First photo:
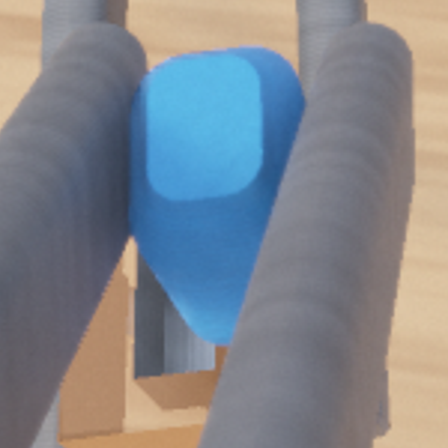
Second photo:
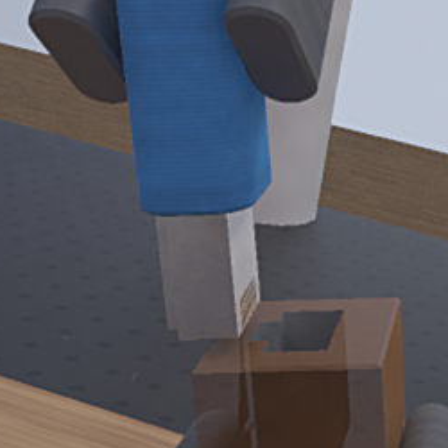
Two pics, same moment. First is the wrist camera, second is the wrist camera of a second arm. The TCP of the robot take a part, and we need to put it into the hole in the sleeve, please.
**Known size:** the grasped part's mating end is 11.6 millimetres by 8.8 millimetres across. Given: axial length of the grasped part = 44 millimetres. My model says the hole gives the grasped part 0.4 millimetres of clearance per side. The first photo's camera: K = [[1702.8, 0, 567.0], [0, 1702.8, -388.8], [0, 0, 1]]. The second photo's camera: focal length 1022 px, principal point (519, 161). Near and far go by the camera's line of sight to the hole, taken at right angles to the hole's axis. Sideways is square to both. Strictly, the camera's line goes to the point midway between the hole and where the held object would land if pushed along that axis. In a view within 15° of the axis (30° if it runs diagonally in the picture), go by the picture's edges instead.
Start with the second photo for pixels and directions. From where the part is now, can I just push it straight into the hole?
Not yet. Move the part 9 mm right and 3 mm towards the camera. Then slide it straight in.
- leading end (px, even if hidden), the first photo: (279, 289)
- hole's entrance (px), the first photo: (175, 302)
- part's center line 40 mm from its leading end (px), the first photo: (213, 145)
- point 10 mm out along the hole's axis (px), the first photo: (155, 273)
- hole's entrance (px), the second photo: (304, 330)
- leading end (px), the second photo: (221, 320)
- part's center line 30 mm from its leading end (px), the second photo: (196, 66)
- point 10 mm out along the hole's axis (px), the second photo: (298, 248)
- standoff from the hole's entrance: 1 mm
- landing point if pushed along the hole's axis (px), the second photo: (222, 331)
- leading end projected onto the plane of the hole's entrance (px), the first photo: (281, 293)
